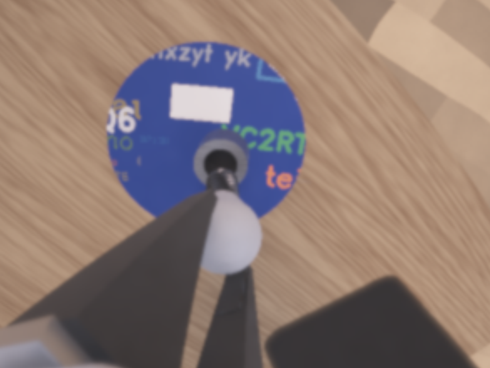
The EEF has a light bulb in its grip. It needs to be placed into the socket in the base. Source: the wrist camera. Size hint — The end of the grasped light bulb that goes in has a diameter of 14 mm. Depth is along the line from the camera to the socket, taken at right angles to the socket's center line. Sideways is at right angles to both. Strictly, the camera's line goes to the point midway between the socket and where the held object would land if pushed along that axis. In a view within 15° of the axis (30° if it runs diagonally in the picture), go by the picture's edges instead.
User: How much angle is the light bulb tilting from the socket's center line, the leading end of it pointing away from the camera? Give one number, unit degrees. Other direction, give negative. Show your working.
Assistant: Leading end at (221, 180)
30 mm back along its center line: (223, 233)
If it were straight, that would be at (213, 216)
The difference has a component of 16.3 px away from the camera
At about 2.31 px/mm, that's 16.3 / 2.31 = 7.1 mm
Its tail end leans asin(7.1 / 30) = 14° that way, so its leading end points toward the camera
=> -14
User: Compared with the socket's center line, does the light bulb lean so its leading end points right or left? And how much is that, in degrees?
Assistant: Left, 10°
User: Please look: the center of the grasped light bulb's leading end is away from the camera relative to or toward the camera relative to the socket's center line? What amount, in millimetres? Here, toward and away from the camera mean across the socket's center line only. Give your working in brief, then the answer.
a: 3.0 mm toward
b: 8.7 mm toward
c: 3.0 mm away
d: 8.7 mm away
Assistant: Leading end at (221, 180), socket at (220, 165)
Gap along the axis ≈ 8.6 mm
Pushed straight in, it lands at (224, 172)
Its miss has a component of 6.3 px away from the camera
Scale that way ≈ 2.07 px/mm
Offset = 6.3 / 2.07 = 3.0 mm
=> c
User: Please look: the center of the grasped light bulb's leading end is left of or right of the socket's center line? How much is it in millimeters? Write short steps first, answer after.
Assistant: Leading end at (221, 180), socket at (220, 165)
Gap along the axis ≈ 8.6 mm
Pushed straight in, it lands at (224, 172)
Its miss has a component of 5.5 px right
Scale that way ≈ 2.25 px/mm
Offset = 5.5 / 2.25 = 2.4 mm
=> Right, 2.4 mm
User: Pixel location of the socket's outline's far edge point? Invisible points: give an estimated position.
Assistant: (216, 180)
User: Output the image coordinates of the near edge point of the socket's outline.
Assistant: (224, 149)
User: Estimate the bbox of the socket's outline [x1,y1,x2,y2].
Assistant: [203, 148, 237, 180]
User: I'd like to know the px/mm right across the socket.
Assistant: 2.3
